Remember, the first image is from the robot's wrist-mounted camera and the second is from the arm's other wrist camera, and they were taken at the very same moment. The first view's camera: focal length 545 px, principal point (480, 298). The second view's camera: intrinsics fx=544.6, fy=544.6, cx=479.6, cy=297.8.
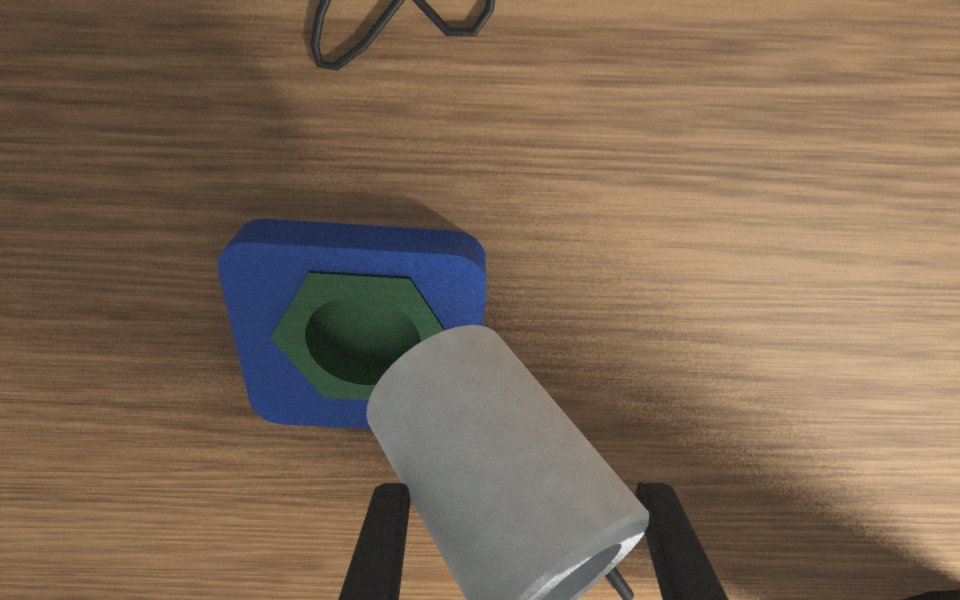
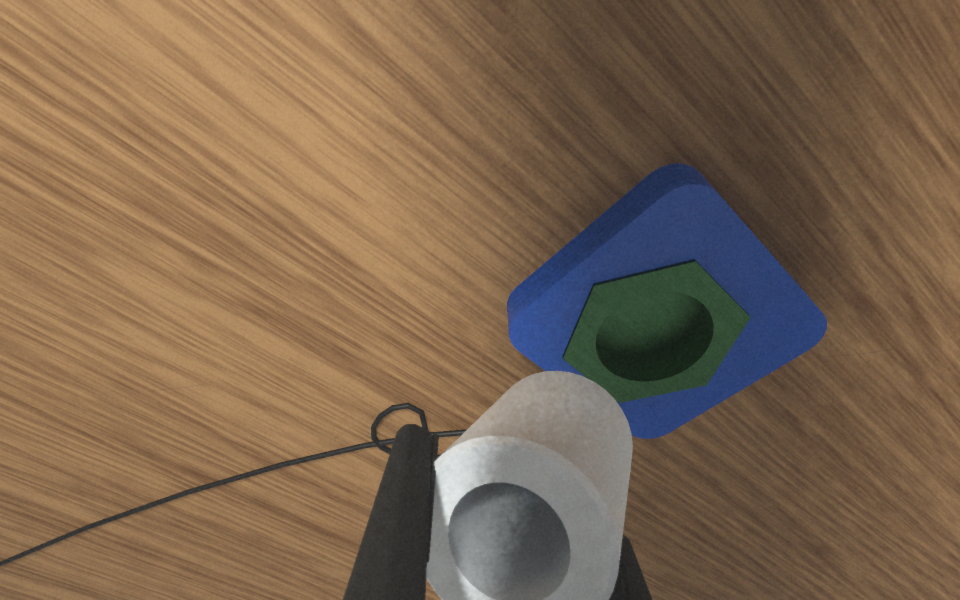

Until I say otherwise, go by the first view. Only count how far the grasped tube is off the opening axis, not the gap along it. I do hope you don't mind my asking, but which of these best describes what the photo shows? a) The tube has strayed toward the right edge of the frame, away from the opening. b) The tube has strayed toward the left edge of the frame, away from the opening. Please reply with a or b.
a
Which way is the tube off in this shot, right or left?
It's off to the right.
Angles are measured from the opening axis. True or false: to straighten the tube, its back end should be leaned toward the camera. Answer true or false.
true
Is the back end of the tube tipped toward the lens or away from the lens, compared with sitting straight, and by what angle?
Away from the lens, 3°
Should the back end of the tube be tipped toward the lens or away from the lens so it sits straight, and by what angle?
Toward the lens, 3°
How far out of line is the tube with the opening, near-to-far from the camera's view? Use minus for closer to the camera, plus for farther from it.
-30 mm
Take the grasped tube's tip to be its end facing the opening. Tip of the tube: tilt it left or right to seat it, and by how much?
Right by 34°
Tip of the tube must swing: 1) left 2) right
2
